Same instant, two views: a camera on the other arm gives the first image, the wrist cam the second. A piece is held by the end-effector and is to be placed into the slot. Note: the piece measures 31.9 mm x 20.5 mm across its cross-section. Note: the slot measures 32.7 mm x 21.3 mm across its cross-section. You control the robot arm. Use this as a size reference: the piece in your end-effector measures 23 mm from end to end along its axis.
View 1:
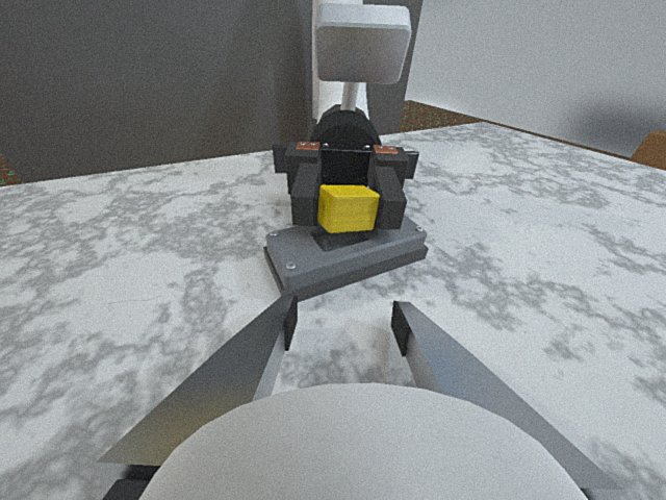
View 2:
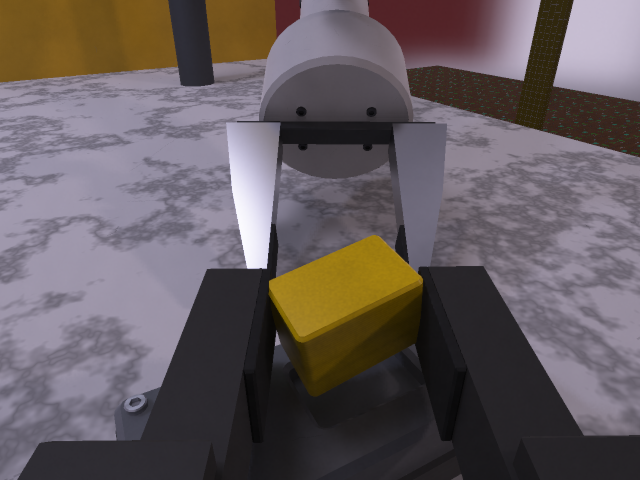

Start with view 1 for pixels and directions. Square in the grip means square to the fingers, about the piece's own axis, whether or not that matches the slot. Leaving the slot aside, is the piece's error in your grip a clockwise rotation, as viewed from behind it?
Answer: No
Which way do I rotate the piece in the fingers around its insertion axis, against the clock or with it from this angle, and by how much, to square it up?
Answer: With the clock, 27°
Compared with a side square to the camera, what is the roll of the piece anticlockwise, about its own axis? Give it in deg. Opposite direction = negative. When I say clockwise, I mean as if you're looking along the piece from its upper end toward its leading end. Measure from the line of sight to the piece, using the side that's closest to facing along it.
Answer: 33
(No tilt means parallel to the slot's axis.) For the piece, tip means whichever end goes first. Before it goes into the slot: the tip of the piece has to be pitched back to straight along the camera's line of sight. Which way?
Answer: Away from the lens
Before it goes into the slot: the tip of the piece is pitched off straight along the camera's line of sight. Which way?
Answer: Toward the lens
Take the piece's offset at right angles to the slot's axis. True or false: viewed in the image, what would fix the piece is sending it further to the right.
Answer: False
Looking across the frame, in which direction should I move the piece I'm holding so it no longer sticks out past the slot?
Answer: To the left.
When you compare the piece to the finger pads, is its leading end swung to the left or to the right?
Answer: Left
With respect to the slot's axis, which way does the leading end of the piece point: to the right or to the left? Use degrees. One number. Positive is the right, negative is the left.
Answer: -5
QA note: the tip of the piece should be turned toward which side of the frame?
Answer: Right
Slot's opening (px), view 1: x=339, y=235
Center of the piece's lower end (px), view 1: x=344, y=225
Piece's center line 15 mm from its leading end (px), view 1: x=348, y=202
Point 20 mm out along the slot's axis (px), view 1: x=341, y=209
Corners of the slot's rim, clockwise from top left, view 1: x=310, y=232, x=353, y=222, x=369, y=238, x=324, y=251
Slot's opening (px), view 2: x=357, y=372
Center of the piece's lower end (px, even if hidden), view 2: x=348, y=340
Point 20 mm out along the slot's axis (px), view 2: x=359, y=313
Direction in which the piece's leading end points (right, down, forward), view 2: [0.11, 0.75, 0.65]
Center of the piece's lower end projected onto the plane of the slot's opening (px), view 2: x=347, y=367
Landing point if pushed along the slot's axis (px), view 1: x=343, y=237
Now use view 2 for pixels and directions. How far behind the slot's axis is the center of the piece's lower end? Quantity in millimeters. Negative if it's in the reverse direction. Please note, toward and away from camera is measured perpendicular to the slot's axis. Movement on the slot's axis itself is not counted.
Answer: 1.6
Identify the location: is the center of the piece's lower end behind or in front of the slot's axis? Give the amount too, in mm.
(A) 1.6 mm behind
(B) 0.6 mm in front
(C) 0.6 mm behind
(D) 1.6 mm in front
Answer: A
